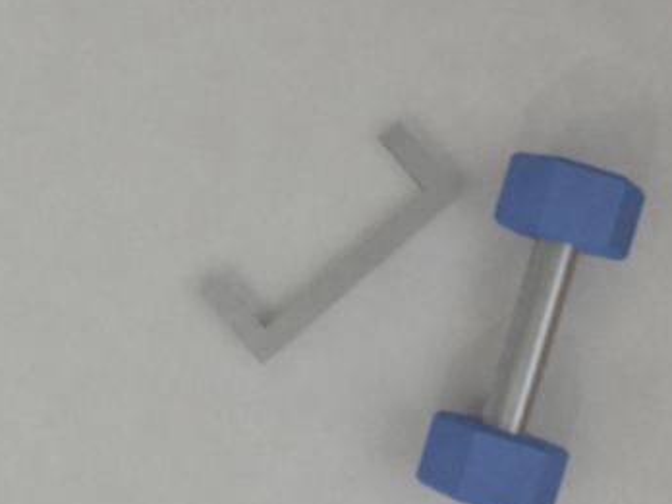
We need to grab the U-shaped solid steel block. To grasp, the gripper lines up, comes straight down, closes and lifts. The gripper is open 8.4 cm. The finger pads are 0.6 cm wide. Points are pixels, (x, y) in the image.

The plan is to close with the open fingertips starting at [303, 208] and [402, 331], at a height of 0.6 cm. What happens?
It's held firmly, and lifts cleanly.
